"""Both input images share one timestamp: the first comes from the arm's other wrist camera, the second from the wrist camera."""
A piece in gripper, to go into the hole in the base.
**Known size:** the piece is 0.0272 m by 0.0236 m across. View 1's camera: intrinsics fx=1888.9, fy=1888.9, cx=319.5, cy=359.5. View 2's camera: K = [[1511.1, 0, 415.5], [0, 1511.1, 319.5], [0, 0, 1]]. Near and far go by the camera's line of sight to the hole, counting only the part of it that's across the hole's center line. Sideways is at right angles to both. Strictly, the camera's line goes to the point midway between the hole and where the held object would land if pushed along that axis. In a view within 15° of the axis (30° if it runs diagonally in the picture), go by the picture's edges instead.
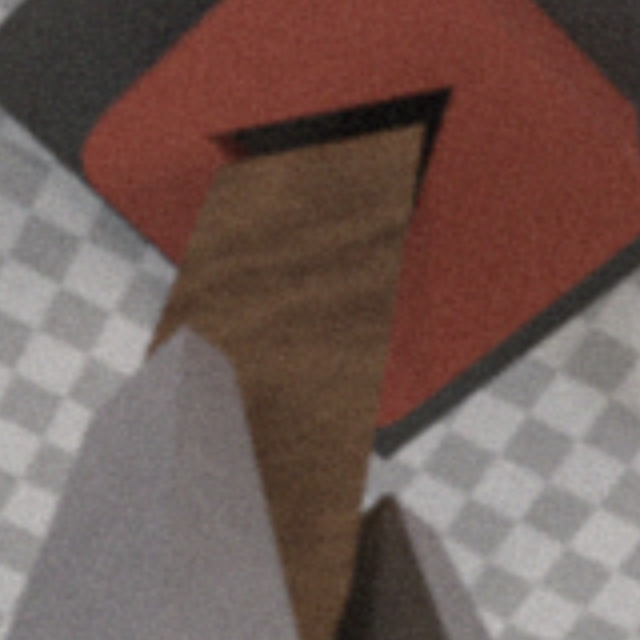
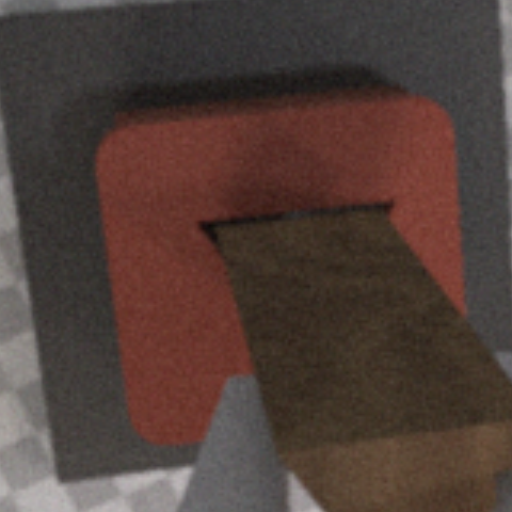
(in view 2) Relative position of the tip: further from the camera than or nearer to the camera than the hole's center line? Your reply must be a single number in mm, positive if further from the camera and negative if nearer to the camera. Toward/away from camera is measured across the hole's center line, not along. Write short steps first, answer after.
View 2: tip at [303, 265], hole at [302, 267]
View 1: tip at [335, 200], hole at [347, 178]
Let g be the gap along the axis, d the offset away from view 2's camera, and s the offset to the right in view 2
s ≈ 0.4 mm
In view 2 it looks -0.3 mm out along the axis: 0.27 g + 0.96 d = -0.3
In view 1 it looks 3.2 mm out along the axis: 0.43 g - 0.88 d - 0.22 s = 3.2
Solving: g = 4.4 mm, d = -1.6 mm
Answer: -1.6
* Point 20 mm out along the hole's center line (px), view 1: [330, 246]
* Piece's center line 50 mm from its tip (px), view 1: [287, 398]
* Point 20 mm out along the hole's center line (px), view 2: [316, 299]
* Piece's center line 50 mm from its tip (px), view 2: [347, 360]
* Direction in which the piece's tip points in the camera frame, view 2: [-0.19, -0.29, 0.94]
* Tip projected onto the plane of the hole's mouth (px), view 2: [300, 258]
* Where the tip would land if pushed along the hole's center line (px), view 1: [339, 186]
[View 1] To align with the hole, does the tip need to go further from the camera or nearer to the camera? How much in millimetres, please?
Nearer, 1.4 mm
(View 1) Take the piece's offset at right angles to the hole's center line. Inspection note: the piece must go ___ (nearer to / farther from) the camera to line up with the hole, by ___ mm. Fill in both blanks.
Nearer to, 1.4 mm
